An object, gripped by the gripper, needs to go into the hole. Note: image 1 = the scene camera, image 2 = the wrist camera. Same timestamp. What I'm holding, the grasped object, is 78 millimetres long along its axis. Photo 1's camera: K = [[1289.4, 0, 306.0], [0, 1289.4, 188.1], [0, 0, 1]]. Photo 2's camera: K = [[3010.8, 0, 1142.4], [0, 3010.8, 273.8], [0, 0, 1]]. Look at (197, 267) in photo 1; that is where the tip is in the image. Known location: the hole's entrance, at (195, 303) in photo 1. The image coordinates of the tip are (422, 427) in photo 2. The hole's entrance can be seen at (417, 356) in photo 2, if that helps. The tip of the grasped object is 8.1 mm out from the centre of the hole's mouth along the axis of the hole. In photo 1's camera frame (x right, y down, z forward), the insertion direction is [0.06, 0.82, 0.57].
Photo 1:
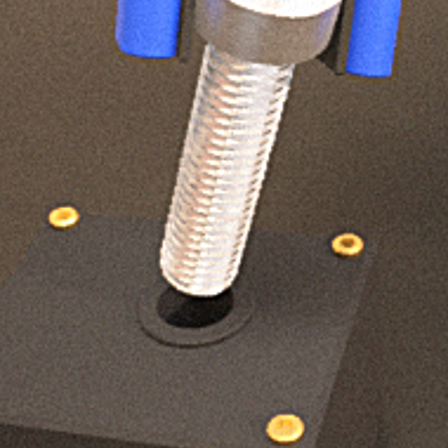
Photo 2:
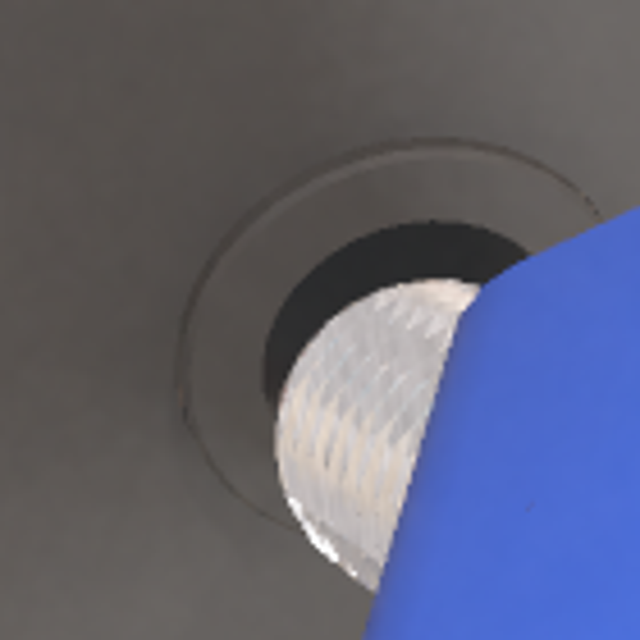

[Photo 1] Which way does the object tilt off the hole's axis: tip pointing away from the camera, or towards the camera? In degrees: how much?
Away, 13°
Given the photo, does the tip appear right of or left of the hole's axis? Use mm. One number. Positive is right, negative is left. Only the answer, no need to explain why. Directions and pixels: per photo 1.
1
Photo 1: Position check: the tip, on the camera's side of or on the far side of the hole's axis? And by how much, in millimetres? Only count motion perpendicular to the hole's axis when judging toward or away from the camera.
Far side, 1 mm
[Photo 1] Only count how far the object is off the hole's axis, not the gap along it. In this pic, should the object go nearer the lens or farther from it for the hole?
Nearer
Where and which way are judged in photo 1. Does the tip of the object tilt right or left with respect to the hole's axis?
Left
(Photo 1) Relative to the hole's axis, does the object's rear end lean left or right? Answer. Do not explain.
Right
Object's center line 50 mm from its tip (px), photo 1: (242, 85)
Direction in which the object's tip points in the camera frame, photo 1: [-0.22, 0.69, 0.69]
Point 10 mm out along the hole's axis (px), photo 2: (466, 452)
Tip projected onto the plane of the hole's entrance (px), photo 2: (383, 350)
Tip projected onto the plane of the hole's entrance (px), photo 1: (201, 298)
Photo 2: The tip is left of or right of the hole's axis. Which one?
Left
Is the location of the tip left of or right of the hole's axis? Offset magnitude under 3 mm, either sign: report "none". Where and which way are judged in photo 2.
none
